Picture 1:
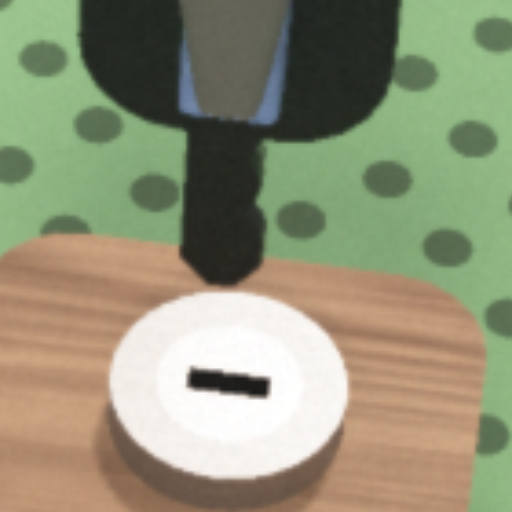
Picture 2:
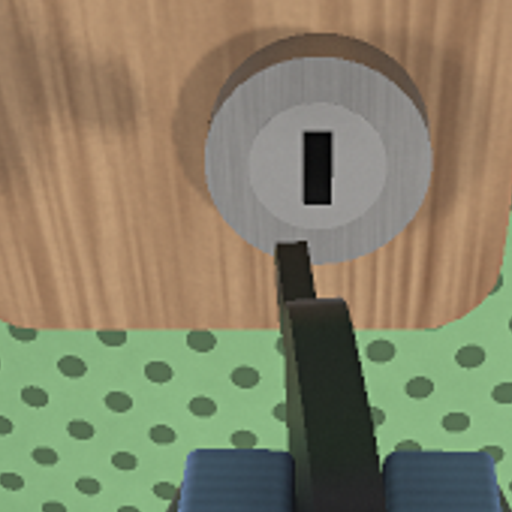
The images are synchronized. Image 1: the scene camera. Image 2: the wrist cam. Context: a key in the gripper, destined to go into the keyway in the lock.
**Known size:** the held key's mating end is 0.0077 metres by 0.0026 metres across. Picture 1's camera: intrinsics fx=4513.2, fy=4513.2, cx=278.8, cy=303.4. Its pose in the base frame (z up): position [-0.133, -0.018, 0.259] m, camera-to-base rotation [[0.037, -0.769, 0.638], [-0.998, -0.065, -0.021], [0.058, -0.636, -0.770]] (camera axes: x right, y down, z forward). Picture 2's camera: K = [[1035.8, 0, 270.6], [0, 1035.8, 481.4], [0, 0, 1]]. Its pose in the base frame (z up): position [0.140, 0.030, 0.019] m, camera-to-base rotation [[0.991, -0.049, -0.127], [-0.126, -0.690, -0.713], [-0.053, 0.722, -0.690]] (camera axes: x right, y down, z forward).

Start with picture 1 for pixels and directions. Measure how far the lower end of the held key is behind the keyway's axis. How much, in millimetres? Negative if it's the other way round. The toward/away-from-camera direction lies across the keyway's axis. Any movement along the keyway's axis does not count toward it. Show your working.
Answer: Picture 1: tip at (221, 276), keyway at (228, 383)
Picture 2: tip at (289, 261), keyway at (317, 168)
Let g be the gap along the axis, d the offset away from picture 1's camera, and s the offset to the right in picture 1
s ≈ -1.4 mm
In picture 1 it looks 9.6 mm out along the axis: 0.62 g + 0.78 d = 9.6
In picture 2 it looks -2.1 mm across the axis (right is positive): 0.99 d + 0.12 s = -2.1
Solving: g = 17.9 mm, d = -2.0 mm
=> -2.0
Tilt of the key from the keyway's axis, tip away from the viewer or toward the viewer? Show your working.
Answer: If it were straight, the key would be seen about 40° from end-on
It's seen about 47° from end-on
Its back end leans 47 - 40 = 7° away from the viewer, so its tip points toward the viewer
=> Toward
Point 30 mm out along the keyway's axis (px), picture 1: (245, 174)
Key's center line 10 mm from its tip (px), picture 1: (227, 195)
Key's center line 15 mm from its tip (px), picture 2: (305, 372)
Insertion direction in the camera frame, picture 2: [0.05, -0.72, 0.69]
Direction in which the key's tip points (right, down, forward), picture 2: [-0.07, -0.71, 0.70]
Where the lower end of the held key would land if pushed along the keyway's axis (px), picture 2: (296, 157)
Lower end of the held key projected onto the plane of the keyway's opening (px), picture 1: (212, 398)
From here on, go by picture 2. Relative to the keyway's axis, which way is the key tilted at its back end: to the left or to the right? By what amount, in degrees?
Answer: Right, 7°
